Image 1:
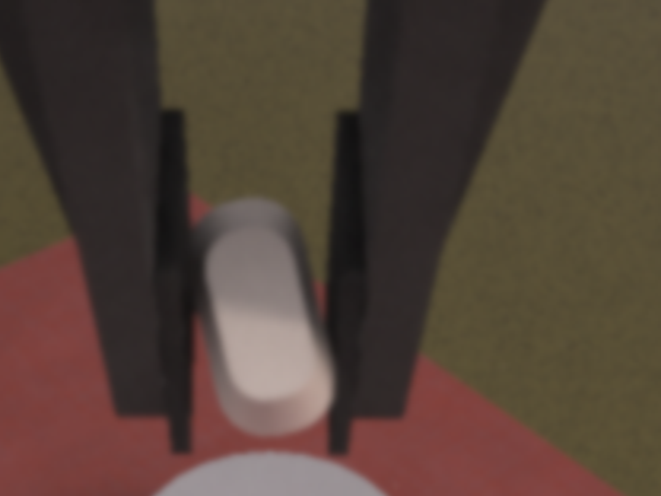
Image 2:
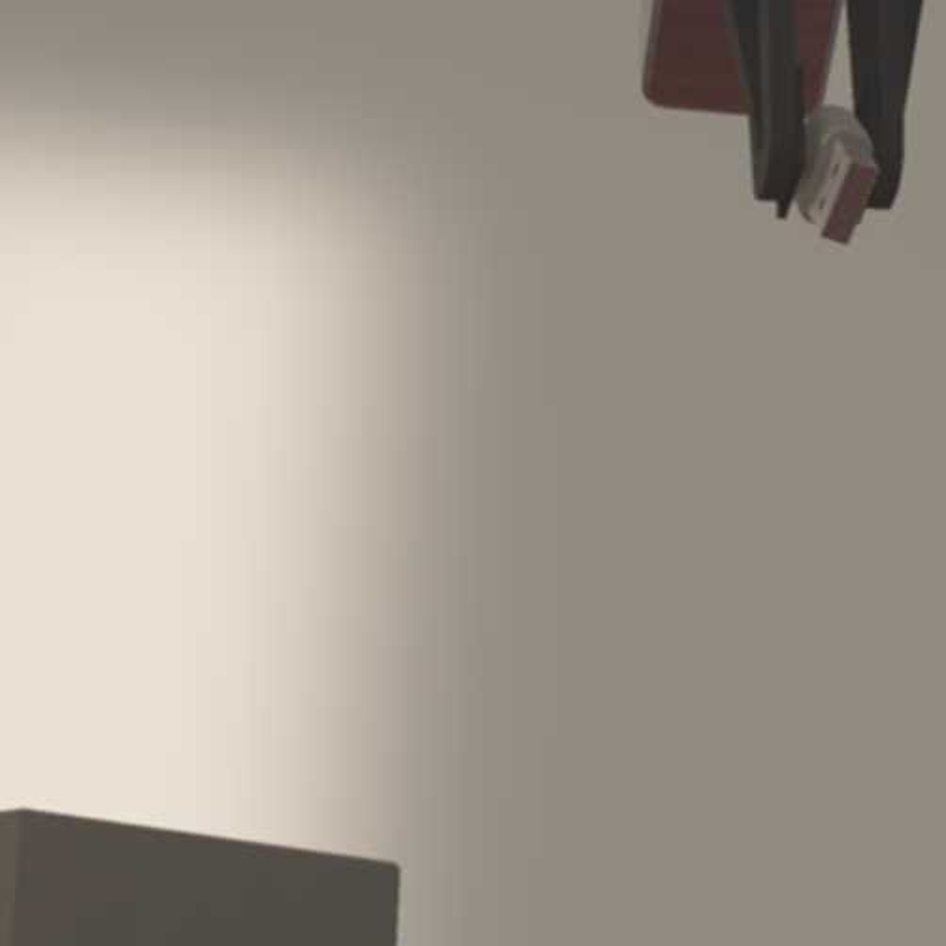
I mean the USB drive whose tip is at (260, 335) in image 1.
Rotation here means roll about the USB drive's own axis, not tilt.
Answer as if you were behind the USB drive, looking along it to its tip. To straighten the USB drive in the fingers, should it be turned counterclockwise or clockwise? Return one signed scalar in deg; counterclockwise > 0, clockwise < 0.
-14

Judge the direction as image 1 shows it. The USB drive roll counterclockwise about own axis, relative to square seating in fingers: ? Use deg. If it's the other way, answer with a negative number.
14

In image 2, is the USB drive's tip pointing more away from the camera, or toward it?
toward

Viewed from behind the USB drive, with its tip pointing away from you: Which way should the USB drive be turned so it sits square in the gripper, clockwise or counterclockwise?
clockwise

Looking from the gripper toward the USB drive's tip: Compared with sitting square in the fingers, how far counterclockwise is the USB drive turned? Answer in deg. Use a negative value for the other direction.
14
